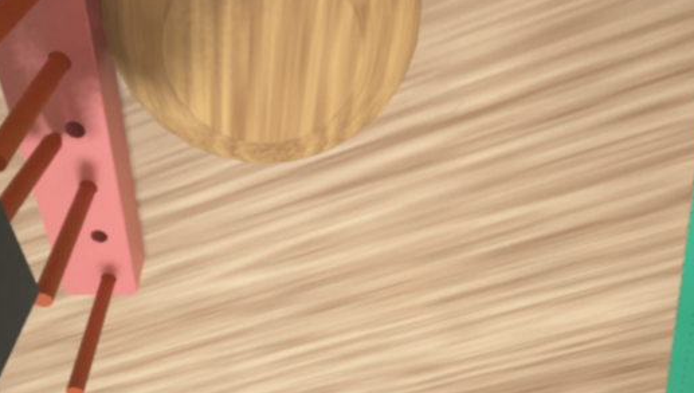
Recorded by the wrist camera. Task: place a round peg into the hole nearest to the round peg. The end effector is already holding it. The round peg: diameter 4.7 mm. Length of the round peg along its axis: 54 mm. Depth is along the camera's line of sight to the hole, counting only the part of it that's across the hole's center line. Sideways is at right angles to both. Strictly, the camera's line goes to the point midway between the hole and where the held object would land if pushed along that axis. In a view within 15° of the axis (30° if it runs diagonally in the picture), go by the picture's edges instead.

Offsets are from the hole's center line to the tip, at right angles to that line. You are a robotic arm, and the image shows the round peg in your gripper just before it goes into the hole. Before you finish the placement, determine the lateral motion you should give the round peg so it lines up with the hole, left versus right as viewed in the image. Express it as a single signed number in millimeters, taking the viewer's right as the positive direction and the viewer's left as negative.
+3.1 mm
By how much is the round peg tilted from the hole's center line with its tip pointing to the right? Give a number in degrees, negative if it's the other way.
3.9
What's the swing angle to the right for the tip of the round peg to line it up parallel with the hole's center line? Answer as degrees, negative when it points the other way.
-3.9
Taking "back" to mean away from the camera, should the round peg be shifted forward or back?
forward
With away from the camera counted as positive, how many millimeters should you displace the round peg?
-2.7 mm
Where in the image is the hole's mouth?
(75, 130)
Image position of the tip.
(56, 136)
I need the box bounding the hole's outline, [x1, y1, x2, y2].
[64, 121, 85, 138]
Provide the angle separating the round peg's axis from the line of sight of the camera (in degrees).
37.9 deg
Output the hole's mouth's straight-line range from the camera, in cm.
15.6 cm
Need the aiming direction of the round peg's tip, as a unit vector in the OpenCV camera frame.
[0.00, -0.63, 0.78]
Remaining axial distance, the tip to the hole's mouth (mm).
2.5 mm
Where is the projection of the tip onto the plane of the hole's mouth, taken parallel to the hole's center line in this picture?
(59, 131)
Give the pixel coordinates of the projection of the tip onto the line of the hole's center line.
(72, 135)
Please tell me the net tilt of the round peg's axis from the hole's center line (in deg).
3.9 deg
